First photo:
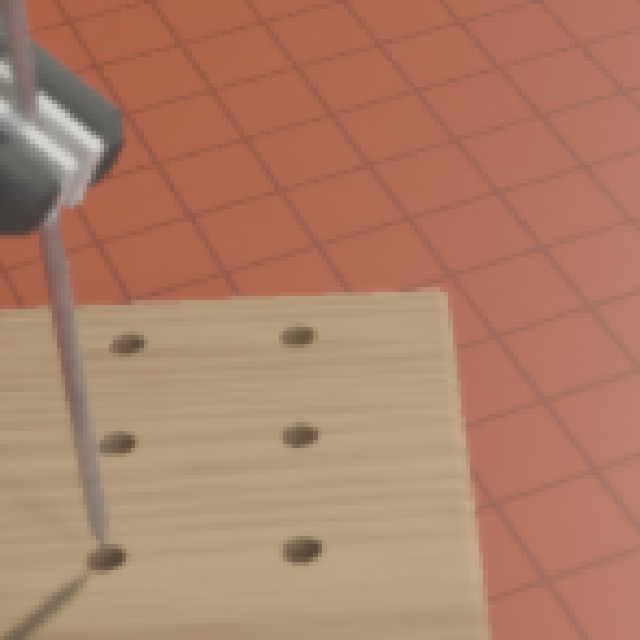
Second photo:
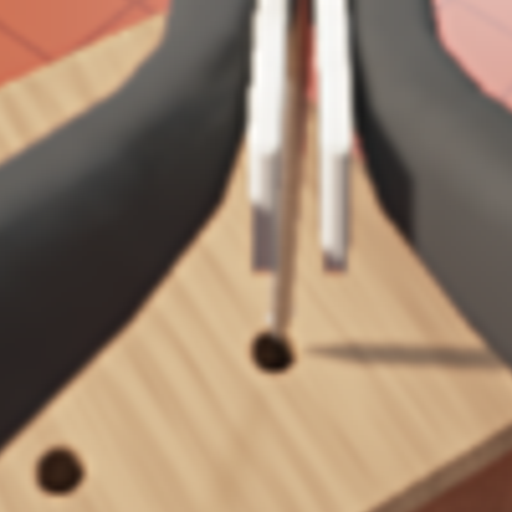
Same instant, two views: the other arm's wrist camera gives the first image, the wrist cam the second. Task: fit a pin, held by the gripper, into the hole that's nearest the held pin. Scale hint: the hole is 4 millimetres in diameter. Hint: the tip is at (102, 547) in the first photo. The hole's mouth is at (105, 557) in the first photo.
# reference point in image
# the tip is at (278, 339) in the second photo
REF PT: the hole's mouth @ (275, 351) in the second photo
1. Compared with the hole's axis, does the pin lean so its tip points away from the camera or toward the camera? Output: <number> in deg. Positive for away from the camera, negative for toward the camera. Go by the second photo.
0
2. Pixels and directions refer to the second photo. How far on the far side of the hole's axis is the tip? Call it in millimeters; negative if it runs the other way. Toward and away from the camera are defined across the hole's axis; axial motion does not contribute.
0
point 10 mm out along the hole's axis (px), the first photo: (94, 476)
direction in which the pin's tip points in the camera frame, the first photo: [0.07, 0.76, 0.64]
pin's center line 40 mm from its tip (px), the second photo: (300, 28)
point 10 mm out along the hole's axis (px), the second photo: (274, 284)
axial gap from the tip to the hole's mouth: 2 mm
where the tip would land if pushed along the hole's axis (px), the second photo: (278, 349)
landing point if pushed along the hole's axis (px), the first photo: (104, 559)
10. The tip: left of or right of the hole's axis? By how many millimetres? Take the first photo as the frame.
0 mm
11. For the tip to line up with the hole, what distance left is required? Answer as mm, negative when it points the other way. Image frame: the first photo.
0
